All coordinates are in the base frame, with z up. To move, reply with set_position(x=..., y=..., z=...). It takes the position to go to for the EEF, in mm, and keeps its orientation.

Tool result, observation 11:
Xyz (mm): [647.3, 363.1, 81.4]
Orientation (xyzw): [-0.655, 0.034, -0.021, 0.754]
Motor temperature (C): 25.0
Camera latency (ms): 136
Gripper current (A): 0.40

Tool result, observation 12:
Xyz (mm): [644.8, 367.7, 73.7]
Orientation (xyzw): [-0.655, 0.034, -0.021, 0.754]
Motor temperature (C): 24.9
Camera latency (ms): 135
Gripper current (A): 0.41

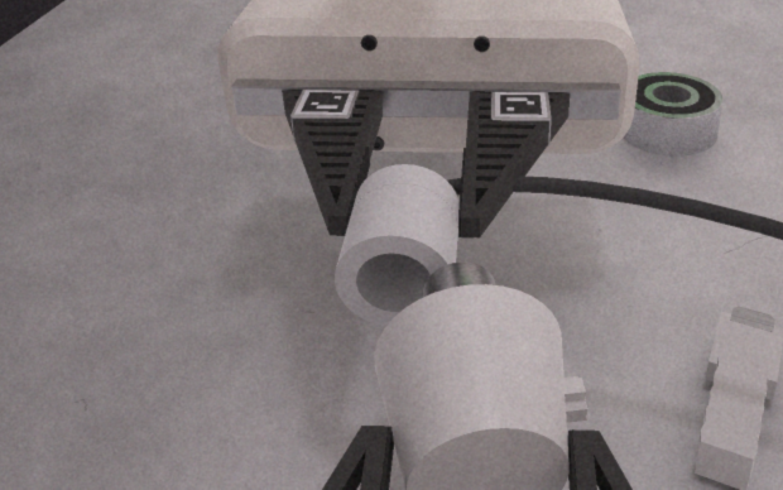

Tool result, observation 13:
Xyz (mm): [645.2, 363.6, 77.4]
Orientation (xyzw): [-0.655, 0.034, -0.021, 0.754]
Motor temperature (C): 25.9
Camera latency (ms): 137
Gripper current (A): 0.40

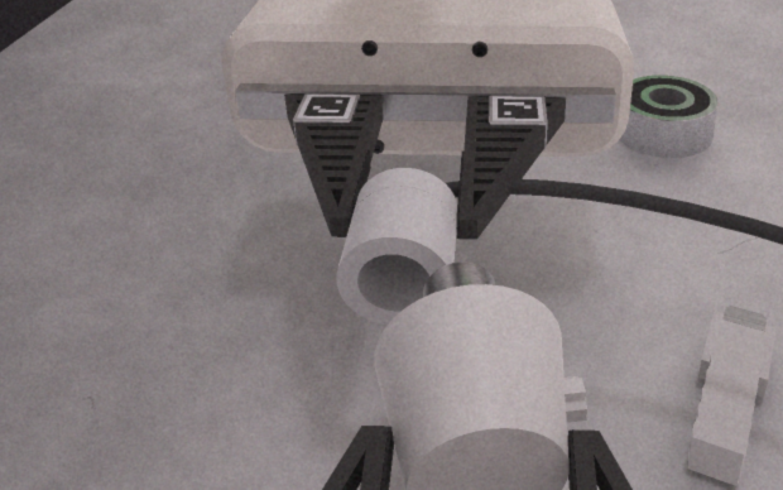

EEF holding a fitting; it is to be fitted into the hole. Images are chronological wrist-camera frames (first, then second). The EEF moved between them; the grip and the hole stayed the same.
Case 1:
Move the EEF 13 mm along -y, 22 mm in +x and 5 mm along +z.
set_position(x=667.2, y=350.6, z=82.4)
